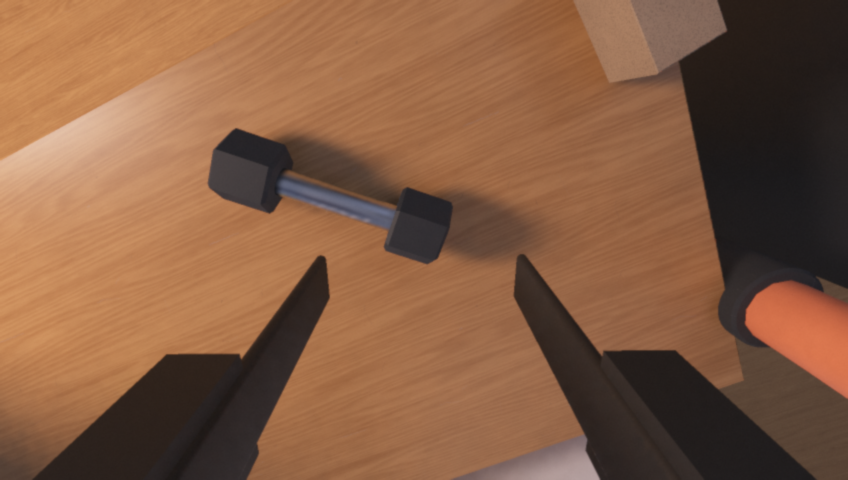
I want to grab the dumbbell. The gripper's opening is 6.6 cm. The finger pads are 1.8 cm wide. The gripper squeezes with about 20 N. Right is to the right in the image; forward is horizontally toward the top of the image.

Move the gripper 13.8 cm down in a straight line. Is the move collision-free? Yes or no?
Yes
